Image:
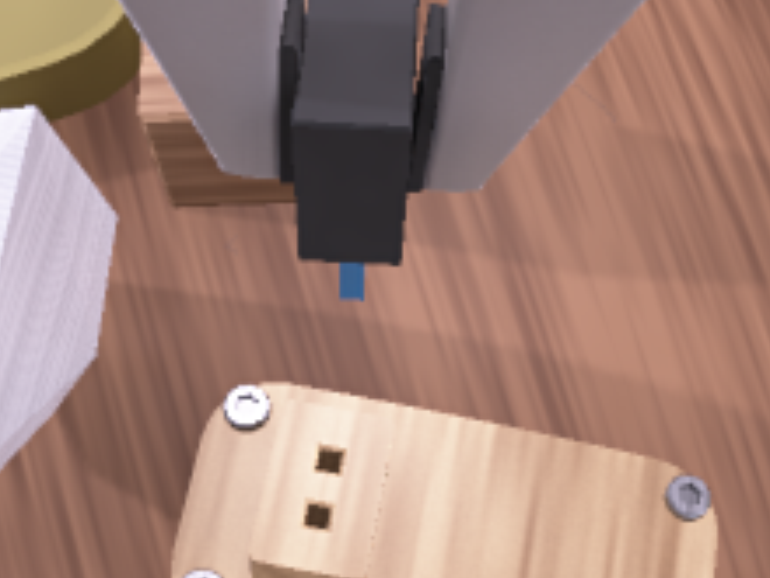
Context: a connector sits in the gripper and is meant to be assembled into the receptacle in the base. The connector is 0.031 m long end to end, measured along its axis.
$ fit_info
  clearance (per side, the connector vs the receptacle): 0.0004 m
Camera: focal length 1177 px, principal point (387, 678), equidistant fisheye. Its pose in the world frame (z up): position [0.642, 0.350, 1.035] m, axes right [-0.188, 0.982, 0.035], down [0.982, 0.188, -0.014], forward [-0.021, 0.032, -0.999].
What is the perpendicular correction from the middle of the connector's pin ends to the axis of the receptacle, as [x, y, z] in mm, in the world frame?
[7.8, -0.5, 1.6]
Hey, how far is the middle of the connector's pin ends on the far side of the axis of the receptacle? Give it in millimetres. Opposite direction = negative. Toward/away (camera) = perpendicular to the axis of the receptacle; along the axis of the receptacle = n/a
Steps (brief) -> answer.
Tip at (354, 256), receptacle at (323, 487)
Gap along the axis ≈ 43.7 mm
Pushed straight in, it lands at (338, 434)
Its miss has a component of 54.3 px further from the camera
Scale that way ≈ 6.93 px/mm
Offset = 54.3 / 6.93 = 7.8 mm
Answer: 7.8
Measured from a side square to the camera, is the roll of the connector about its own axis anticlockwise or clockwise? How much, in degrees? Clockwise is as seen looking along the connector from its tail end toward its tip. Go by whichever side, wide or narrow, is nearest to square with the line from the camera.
Clockwise, 3°
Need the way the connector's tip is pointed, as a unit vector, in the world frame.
[0.21, 0.04, -0.98]
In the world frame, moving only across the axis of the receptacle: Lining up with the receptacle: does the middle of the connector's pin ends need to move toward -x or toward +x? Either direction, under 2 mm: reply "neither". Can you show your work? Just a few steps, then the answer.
Move to the right ≈ -1.5 mm, along [-0.12, 0.99, -0.03]
Move further from the camera ≈ -7.8 mm, along [-0.97, -0.13, -0.20]
x: -1.5 × -0.12 + -7.8 × -0.97 = 7.7 mm
Answer: +x
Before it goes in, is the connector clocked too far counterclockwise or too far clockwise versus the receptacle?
counterclockwise
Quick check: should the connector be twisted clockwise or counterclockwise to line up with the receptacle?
clockwise
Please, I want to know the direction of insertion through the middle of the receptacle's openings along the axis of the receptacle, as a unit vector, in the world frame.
[0.20, 0.00, -0.98]
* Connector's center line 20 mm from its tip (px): (356, 130)
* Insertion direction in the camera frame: [-0.07, 0.22, 0.97]
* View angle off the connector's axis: 33°
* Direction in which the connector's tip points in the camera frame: [-0.04, 0.22, 0.97]
